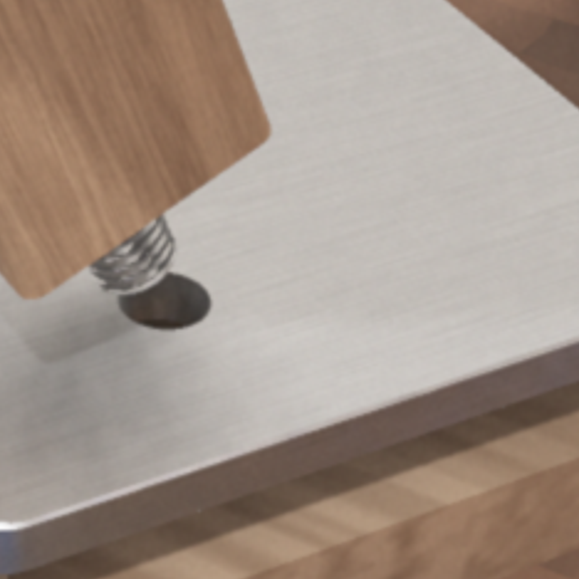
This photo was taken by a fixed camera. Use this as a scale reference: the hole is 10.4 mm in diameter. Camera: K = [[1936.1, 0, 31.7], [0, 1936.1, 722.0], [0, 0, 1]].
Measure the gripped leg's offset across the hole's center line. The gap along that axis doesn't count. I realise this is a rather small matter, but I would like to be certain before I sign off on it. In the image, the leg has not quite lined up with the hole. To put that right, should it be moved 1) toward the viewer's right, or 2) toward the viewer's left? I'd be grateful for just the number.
1
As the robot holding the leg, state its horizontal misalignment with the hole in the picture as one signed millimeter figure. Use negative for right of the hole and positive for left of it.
+4 mm
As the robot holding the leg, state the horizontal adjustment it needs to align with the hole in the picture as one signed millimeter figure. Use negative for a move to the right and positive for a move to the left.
-4 mm
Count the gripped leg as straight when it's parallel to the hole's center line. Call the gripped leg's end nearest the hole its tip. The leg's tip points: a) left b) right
b
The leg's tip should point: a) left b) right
a
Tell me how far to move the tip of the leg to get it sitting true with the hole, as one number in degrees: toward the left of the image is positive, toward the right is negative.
22°
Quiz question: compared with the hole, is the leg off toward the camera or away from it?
Away from it
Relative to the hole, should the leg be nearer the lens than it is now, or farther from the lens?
Nearer
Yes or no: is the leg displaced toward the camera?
No
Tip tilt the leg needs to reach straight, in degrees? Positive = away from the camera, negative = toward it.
-9°
